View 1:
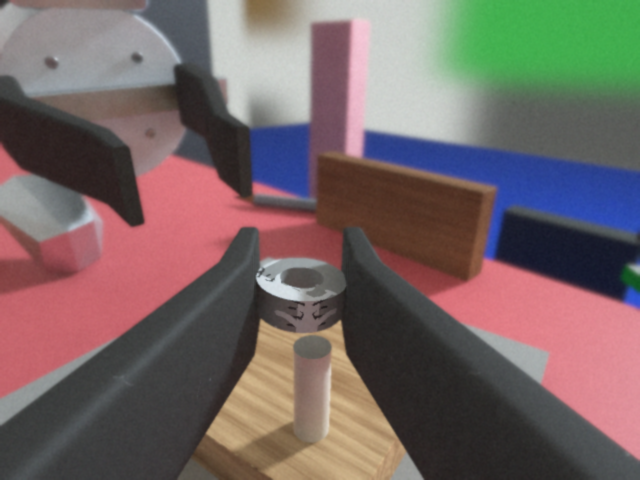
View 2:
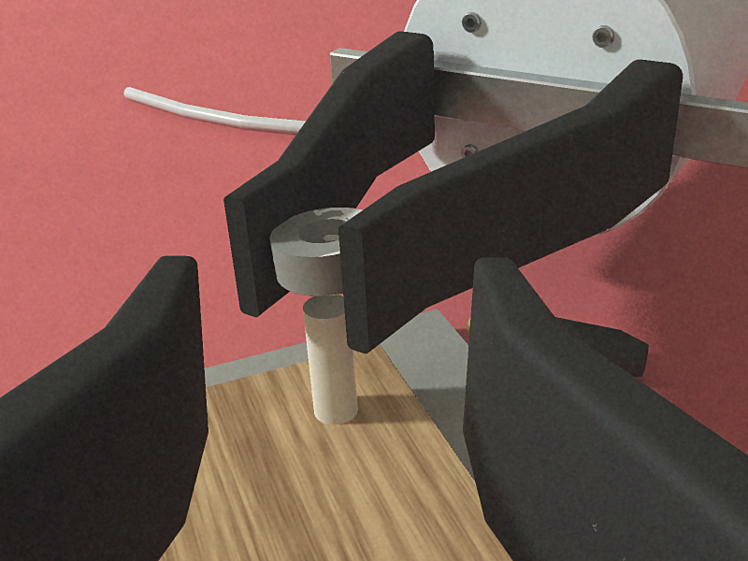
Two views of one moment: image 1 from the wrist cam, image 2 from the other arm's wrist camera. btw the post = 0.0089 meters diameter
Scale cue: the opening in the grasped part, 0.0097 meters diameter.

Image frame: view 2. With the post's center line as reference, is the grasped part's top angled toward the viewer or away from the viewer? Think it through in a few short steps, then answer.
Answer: If it were straight, the grasped part would be seen about 60° from end-on
It's seen about 62° from end-on
Its top leans 62 - 60 = 2° away from the viewer, so its bottom points toward the viewer
So: away
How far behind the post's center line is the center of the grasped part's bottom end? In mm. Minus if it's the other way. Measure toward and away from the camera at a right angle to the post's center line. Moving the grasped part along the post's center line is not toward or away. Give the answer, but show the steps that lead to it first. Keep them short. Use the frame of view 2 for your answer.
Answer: View 2: bottom at (330, 269), post at (326, 305)
View 1: bottom at (299, 308), post at (312, 346)
Let g be the gap along the axis, d the offset away from view 2's camera, and s the offset to the right in view 2
s ≈ 1.4 mm
In view 2 it looks 6.4 mm out along the axis: 0.85 g + 0.53 d = 6.4
In view 1 it looks 8.4 mm out along the axis: 0.79 g - 0.47 d - 0.39 s = 8.4
Solving: g = 9.5 mm, d = -3.1 mm
So: -3.1
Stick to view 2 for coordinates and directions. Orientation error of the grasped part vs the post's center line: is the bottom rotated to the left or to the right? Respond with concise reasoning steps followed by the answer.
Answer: Bottom at (330, 269)
10 mm back along its center line: (323, 219)
If it were straight, that would be at (326, 220)
The difference has a component of 2.9 px to the left
At about 5.74 px/mm, that's 2.9 / 5.74 = 0.5 mm
Its top leans asin(0.5 / 10) = 3° that way, so its bottom points to the right
So: right
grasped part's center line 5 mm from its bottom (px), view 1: (301, 288)
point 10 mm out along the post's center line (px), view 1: (313, 309)
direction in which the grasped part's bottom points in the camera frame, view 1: [-0.08, 0.92, 0.39]
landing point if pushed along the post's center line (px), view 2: (334, 313)
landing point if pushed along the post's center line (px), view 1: (299, 342)
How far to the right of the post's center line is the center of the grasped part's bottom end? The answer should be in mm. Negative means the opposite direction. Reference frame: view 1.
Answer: -3.0
